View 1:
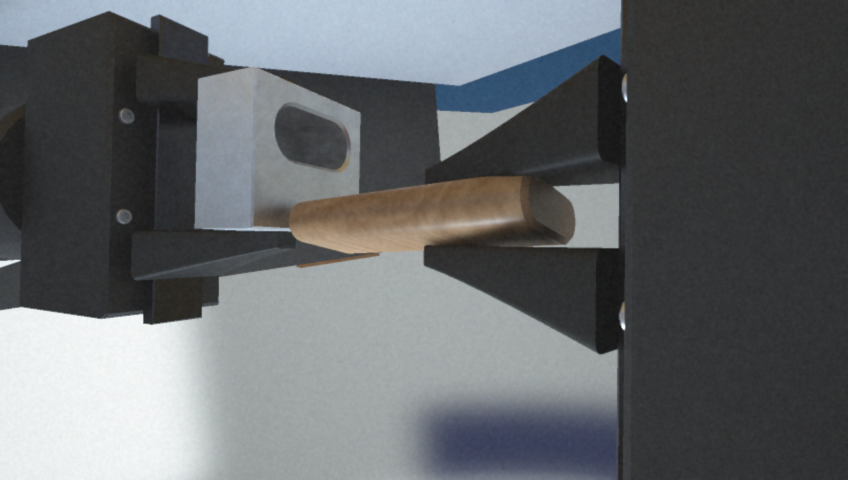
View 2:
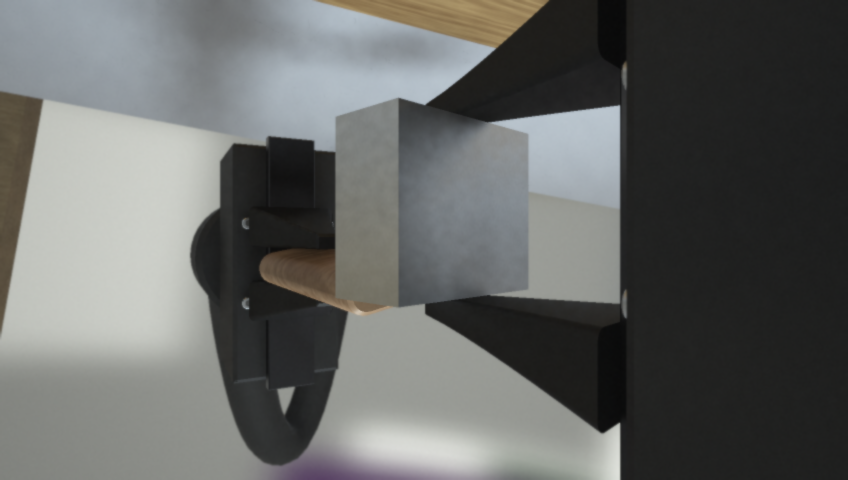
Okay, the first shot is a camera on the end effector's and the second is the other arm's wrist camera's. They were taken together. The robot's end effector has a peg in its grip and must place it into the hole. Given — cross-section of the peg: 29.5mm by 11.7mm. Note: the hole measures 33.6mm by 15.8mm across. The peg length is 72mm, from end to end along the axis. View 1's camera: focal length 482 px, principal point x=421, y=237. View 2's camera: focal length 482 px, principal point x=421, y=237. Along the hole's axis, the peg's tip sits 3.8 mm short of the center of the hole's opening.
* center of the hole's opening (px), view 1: x=316, y=139
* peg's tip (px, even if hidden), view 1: x=325, y=229
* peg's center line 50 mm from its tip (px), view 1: x=466, y=217
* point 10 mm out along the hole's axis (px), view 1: x=343, y=136
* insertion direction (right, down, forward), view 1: [-0.88, -0.01, 0.47]
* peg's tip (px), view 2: x=396, y=286
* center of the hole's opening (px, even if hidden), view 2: x=406, y=185
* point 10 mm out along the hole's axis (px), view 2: x=382, y=188
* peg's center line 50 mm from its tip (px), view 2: x=319, y=268
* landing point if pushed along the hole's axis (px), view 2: x=405, y=287
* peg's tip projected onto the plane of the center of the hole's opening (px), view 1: x=315, y=229
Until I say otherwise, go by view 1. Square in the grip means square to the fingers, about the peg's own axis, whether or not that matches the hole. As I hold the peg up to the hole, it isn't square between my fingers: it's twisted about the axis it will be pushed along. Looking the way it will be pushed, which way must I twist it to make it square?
Counterclockwise
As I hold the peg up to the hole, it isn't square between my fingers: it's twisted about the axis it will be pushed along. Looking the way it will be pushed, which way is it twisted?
Clockwise
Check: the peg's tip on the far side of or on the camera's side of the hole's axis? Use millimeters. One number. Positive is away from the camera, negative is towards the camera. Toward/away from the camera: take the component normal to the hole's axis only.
-4.1
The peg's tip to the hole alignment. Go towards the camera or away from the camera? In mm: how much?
away, 4.1 mm
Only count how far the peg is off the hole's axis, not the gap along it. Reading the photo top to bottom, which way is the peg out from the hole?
Toward the bottom
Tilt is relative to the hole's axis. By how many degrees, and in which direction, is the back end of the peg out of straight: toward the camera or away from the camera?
8.0°, toward the camera
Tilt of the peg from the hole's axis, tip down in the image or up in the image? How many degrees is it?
down, 4.2°
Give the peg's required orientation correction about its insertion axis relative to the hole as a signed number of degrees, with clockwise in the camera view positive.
-10.9°
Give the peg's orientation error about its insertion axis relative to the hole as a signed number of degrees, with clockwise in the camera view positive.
10.9°
